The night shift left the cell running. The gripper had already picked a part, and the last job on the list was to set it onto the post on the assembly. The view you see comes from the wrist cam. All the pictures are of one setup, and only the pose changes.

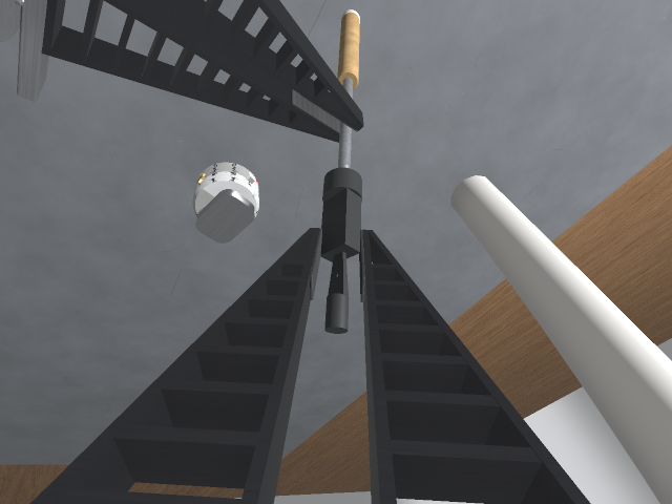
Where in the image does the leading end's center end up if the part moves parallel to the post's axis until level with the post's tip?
[343, 167]
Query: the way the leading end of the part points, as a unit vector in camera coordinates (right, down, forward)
[0.04, -0.87, 0.49]
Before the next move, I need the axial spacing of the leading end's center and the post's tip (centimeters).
0.8 cm

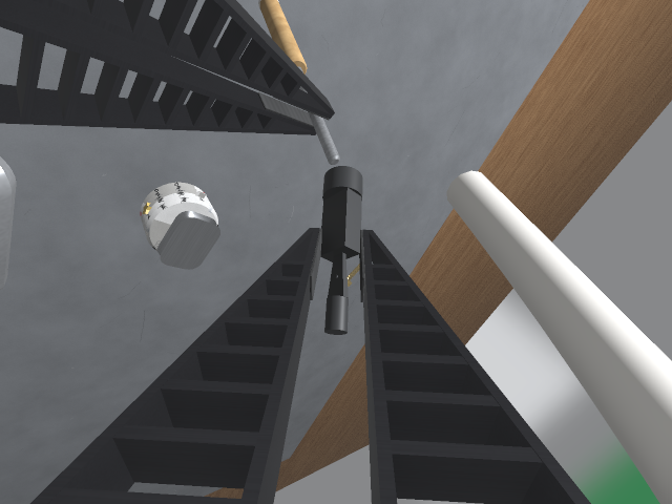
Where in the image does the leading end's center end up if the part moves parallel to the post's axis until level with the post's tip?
[334, 158]
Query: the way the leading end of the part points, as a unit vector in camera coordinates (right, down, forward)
[0.05, -0.89, 0.45]
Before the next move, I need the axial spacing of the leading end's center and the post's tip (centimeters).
1.1 cm

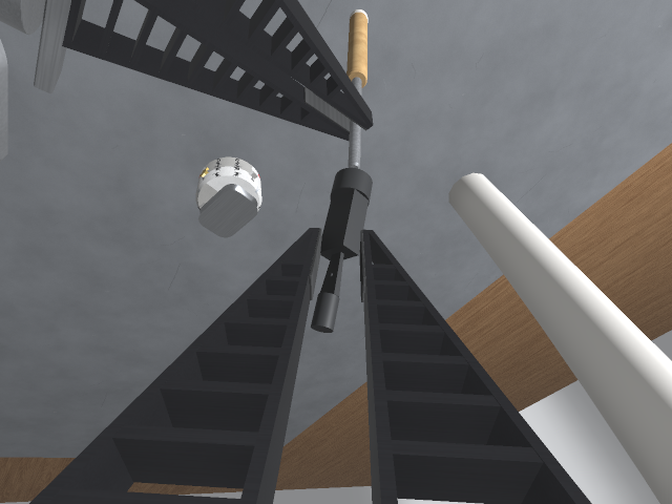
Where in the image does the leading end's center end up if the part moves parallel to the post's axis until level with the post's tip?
[354, 160]
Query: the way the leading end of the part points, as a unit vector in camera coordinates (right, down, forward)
[0.19, -0.86, 0.47]
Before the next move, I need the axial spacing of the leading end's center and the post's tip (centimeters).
1.2 cm

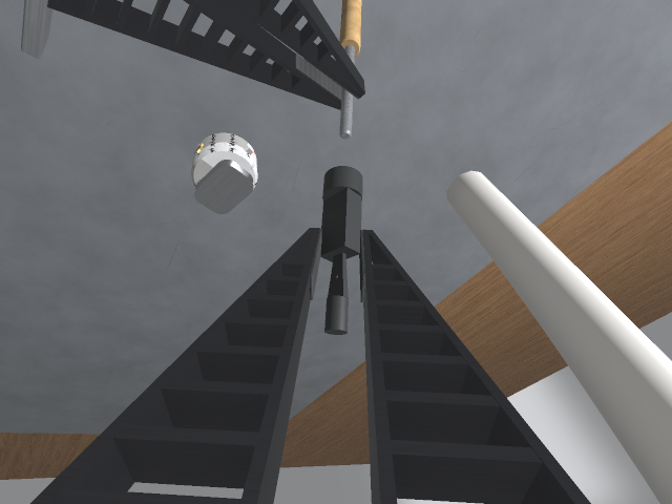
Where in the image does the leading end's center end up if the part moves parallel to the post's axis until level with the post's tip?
[345, 136]
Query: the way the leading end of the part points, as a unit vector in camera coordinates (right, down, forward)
[0.05, -0.89, 0.45]
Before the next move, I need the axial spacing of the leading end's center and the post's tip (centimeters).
2.4 cm

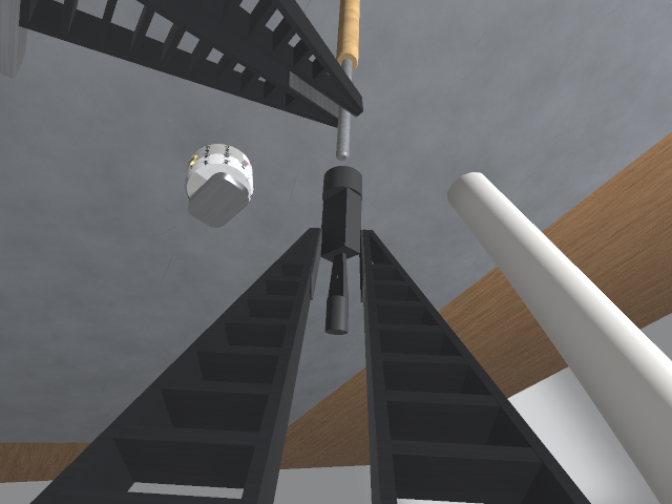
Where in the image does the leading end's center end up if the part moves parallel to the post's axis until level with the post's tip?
[343, 161]
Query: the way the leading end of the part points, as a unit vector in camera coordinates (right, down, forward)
[0.04, -0.89, 0.45]
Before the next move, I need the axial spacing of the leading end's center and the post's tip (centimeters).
0.9 cm

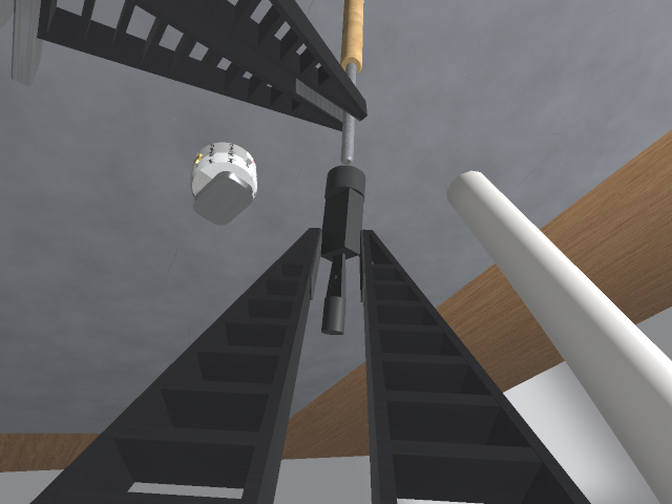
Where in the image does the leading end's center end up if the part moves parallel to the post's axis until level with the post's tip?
[347, 157]
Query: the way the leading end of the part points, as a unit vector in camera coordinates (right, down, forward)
[0.09, -0.90, 0.42]
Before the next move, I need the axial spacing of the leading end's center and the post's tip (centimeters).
1.1 cm

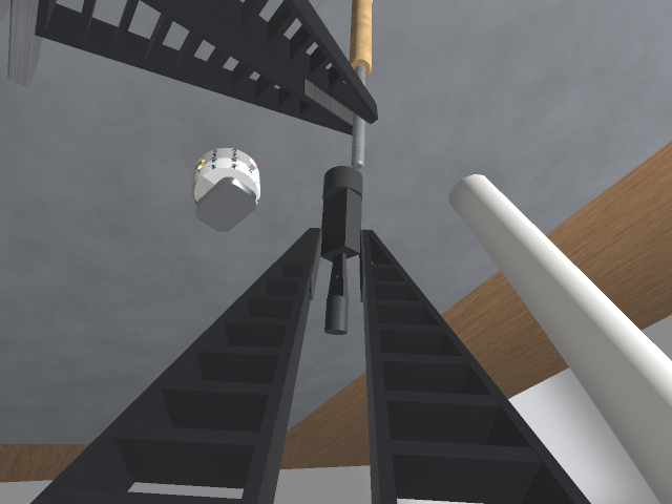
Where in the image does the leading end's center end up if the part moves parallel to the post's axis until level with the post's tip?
[343, 168]
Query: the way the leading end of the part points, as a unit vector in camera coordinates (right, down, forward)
[0.05, -0.89, 0.45]
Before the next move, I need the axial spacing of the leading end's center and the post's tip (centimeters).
0.5 cm

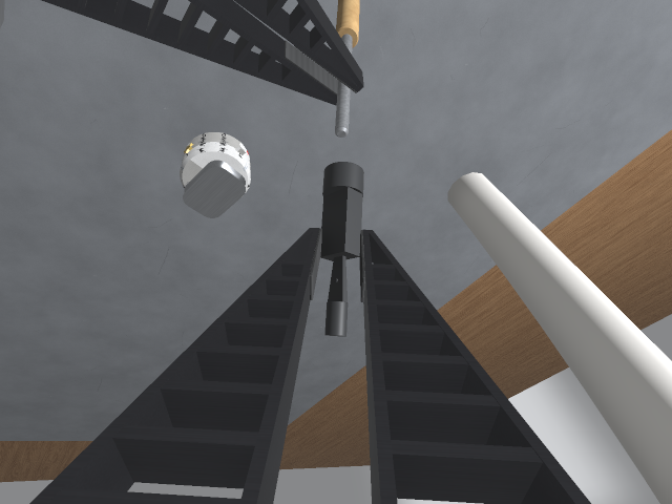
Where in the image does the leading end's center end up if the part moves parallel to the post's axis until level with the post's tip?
[345, 148]
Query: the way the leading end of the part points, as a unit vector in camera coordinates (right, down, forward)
[0.05, -0.96, 0.28]
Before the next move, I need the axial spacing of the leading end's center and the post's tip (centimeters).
1.3 cm
